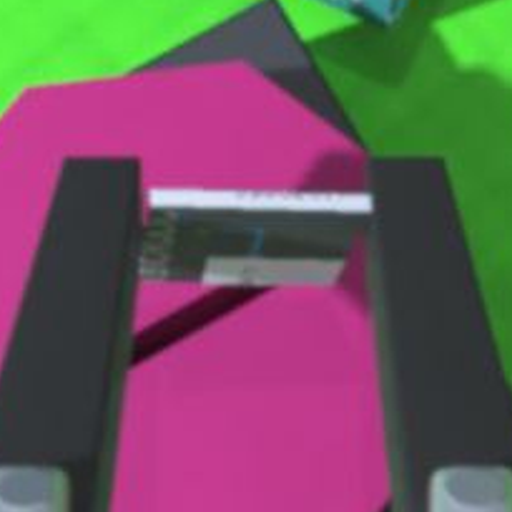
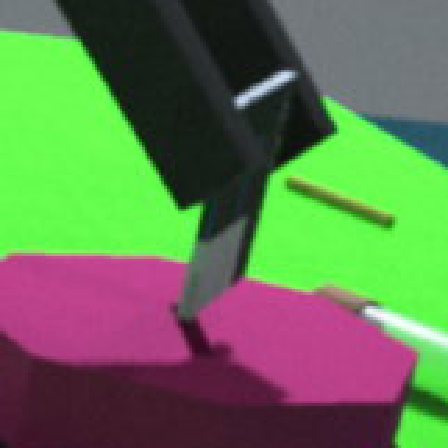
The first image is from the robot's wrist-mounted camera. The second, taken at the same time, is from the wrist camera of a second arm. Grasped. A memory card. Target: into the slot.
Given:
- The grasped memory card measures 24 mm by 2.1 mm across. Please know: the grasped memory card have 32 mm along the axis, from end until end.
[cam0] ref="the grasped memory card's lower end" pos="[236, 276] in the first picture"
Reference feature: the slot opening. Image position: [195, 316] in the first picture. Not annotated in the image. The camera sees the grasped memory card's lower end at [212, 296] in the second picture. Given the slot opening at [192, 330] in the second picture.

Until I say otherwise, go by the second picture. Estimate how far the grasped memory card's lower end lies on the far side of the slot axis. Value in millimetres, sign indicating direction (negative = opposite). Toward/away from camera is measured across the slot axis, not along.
-6.3

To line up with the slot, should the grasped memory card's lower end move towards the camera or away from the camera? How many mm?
6.3 mm away
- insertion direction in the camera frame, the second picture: [-0.14, 0.89, 0.44]
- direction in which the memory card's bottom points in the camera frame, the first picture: [-0.10, 0.31, 0.94]
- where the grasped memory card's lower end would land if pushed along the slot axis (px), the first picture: [237, 287]
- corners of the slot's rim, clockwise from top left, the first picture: [100, 352], [274, 254], [289, 280], [114, 378]

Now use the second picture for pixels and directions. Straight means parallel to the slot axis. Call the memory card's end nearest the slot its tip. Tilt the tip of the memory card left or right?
Right
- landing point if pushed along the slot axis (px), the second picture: [201, 344]
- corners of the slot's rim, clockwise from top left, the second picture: [168, 304], [192, 307], [217, 358], [191, 355]
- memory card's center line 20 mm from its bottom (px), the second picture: [243, 169]

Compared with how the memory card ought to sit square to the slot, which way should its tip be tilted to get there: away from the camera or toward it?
Toward it

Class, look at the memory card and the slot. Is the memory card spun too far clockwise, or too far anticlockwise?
clockwise

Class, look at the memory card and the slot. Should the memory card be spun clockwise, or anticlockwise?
anticlockwise
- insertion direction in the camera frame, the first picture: [0.00, 0.26, 0.97]
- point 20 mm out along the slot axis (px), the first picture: [188, 286]
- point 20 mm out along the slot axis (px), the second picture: [218, 204]
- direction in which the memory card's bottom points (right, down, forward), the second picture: [-0.15, 0.83, 0.54]

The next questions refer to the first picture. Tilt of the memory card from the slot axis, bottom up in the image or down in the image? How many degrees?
3° down
